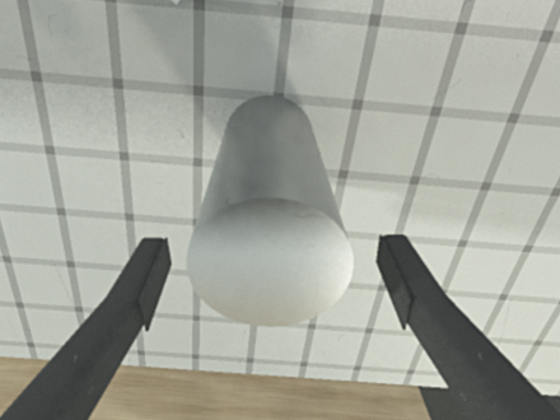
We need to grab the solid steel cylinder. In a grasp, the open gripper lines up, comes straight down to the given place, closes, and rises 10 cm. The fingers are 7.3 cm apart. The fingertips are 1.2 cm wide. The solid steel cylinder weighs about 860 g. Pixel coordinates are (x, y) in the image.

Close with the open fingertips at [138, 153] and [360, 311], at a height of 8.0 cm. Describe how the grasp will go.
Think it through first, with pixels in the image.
Way in: clear.
The fingers overlap it by 0.4 cm from their tips.
Width at the pads: 4.0 cm
Once gripped, the pads press on it head-on.
Weight: about 860 g
Center of mass: [269, 183], 0.2 cm horizontally from the middle of where it's gripped
The pads can hold that.
Answer: It's held firmly, and lifts cleanly.
